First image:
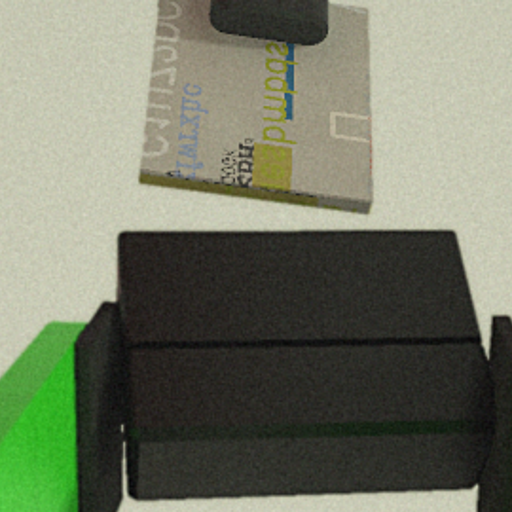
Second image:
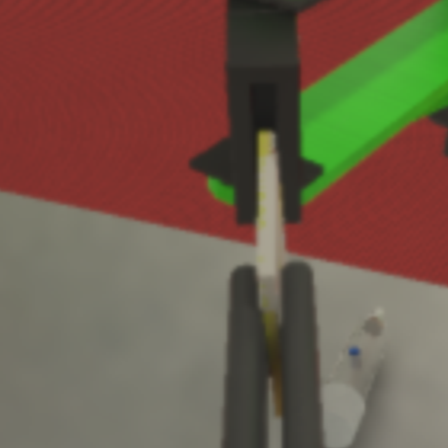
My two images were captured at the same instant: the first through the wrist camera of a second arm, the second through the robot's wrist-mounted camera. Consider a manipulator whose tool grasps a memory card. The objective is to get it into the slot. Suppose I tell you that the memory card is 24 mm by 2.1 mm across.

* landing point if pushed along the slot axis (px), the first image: (265, 260)
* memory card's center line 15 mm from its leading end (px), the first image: (260, 96)
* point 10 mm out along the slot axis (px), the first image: (273, 193)
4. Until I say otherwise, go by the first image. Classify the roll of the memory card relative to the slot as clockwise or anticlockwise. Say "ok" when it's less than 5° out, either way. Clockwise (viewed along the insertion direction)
ok
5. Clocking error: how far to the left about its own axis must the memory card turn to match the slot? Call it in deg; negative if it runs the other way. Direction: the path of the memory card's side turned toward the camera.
+3
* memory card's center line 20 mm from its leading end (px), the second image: (274, 286)
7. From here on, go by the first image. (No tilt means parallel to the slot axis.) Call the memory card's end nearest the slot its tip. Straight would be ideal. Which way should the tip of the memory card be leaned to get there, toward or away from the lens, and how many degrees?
Away from the lens, 2°
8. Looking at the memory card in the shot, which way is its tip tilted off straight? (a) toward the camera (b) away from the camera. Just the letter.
a
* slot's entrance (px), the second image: (266, 150)
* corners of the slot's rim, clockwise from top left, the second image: (251, 85), (275, 85), (279, 209), (258, 210)
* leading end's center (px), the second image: (273, 199)
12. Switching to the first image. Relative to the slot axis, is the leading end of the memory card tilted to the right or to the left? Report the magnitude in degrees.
7° left
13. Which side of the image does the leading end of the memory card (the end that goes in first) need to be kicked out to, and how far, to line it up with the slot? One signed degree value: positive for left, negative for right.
-7°
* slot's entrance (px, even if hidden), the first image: (284, 266)
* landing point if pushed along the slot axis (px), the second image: (272, 160)
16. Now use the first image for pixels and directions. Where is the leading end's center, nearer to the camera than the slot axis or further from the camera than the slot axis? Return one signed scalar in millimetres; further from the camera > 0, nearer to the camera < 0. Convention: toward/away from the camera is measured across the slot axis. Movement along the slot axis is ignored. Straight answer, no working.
-1.3
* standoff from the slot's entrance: 9.1 mm
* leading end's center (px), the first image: (256, 193)
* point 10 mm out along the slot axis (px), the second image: (267, 194)
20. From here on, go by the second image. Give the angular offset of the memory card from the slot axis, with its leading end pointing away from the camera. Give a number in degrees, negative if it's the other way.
+8
